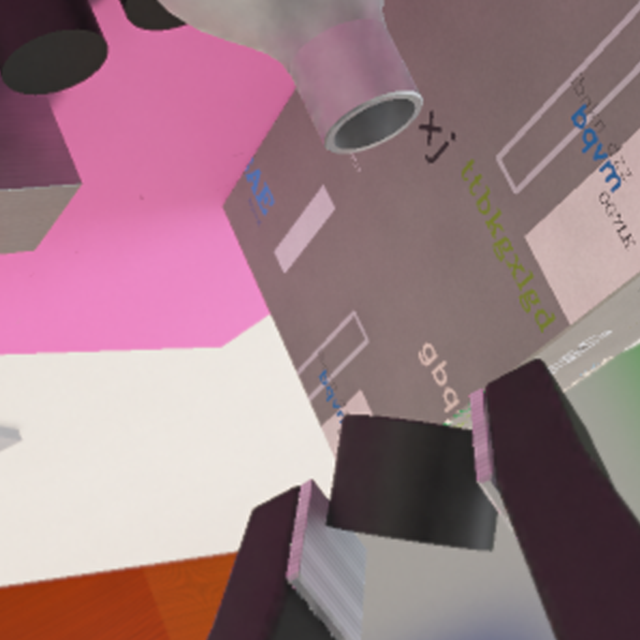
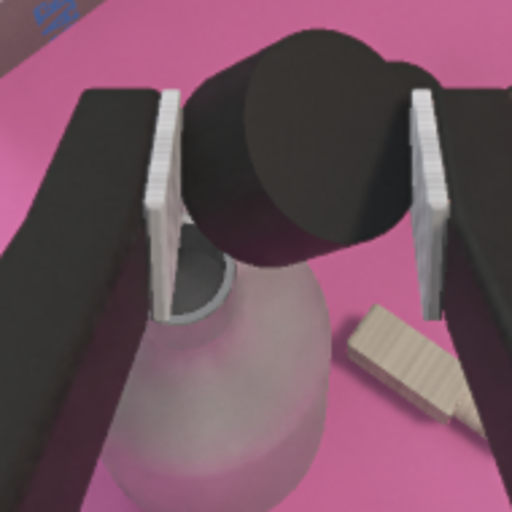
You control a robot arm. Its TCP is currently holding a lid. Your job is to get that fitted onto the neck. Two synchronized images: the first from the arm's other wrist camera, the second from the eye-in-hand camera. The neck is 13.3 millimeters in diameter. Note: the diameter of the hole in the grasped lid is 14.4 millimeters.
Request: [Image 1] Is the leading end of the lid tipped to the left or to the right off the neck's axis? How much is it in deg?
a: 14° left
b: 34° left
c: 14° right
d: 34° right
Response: d

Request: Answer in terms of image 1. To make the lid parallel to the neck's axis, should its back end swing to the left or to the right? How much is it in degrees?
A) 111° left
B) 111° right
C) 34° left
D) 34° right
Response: D

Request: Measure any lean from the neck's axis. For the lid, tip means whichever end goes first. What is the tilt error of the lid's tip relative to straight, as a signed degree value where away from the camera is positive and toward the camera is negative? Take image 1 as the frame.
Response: -3°

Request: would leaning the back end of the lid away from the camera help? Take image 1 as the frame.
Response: no

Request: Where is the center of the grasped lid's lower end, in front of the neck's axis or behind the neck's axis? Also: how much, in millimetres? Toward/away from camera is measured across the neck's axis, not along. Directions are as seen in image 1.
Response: Behind, 1 mm
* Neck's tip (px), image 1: (374, 124)
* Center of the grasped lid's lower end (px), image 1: (425, 427)
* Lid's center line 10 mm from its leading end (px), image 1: (412, 514)
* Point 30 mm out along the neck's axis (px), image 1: (482, 341)
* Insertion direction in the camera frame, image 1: [-0.42, -0.87, 0.25]
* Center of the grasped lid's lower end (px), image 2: (260, 165)
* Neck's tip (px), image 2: (178, 267)
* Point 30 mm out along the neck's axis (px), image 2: (157, 175)
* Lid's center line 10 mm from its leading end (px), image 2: (320, 140)
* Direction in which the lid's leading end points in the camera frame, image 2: [-0.55, 0.35, 0.76]
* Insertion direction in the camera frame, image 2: [0.00, 0.51, 0.86]
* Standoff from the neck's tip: 36 mm
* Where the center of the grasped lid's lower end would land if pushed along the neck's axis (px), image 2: (266, 278)
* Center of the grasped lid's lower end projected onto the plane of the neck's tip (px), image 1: (301, 164)

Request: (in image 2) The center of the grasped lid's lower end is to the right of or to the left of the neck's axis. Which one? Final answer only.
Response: Right
